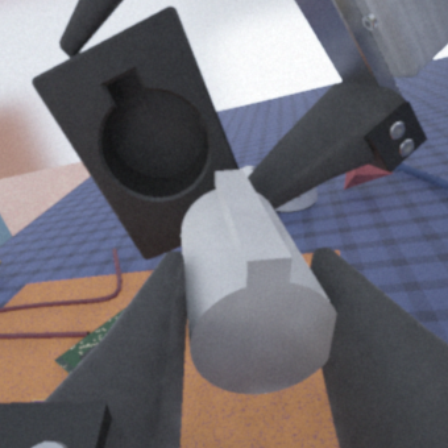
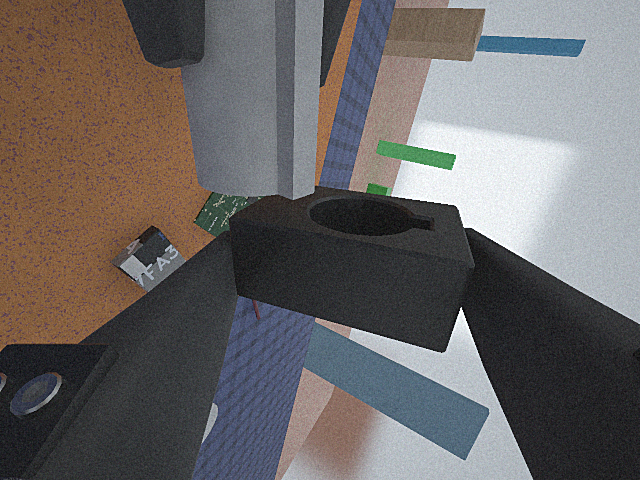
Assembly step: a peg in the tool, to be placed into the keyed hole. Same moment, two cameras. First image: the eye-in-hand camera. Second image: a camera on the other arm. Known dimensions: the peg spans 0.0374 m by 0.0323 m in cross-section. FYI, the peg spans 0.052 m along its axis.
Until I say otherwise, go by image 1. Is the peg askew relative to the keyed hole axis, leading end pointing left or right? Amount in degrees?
1° left
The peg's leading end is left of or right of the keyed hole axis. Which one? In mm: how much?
21.0 mm right
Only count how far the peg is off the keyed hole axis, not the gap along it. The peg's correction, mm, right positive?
-21.0 mm
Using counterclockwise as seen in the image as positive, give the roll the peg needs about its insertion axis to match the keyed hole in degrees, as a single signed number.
21
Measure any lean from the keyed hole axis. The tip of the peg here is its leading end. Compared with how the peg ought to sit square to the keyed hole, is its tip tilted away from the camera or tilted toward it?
Away from the camera
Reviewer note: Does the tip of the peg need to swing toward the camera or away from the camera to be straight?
The tip needs to swing 2° toward the camera.
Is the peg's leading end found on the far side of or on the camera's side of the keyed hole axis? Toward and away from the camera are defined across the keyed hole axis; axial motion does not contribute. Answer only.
far side
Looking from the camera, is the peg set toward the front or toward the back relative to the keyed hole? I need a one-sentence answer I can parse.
It is set toward the back.
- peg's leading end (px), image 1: x=229, y=233
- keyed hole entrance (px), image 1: x=155, y=149
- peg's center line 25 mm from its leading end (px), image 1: x=243, y=274
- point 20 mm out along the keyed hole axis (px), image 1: x=152, y=171
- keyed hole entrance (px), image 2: x=360, y=212
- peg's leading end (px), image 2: x=253, y=178
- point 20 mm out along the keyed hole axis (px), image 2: x=367, y=148
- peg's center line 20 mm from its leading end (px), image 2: x=249, y=107
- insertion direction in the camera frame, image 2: [-0.04, 0.90, 0.44]
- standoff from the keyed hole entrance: 9.7 mm
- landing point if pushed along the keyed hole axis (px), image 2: x=255, y=207
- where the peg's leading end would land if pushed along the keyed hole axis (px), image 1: x=226, y=219
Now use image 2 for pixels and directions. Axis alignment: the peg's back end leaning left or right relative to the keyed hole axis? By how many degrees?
1° right
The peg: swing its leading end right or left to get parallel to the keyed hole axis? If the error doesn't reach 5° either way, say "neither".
neither
